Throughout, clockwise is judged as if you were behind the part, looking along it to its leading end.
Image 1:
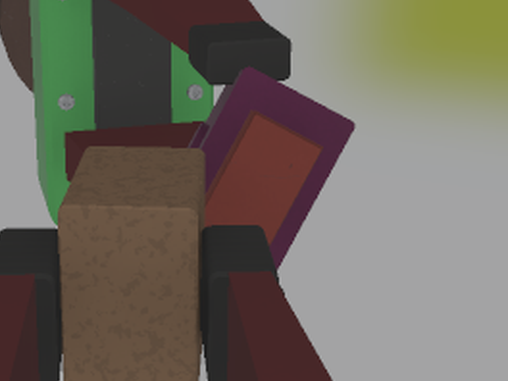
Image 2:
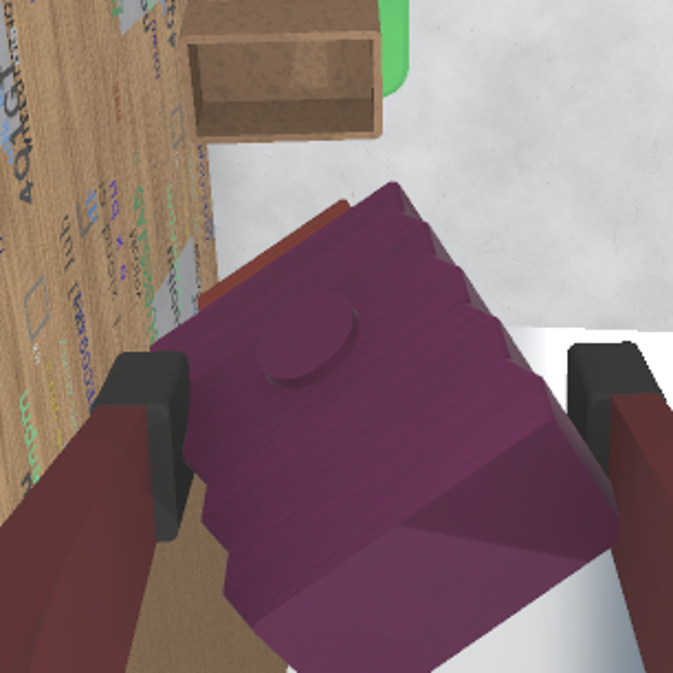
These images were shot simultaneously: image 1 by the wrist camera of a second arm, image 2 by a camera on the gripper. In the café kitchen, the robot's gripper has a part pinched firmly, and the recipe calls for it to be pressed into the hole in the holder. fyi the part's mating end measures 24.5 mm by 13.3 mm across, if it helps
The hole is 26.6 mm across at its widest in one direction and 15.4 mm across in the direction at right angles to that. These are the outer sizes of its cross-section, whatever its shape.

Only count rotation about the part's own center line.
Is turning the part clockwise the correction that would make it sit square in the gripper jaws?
Yes

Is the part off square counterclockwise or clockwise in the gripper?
Counterclockwise
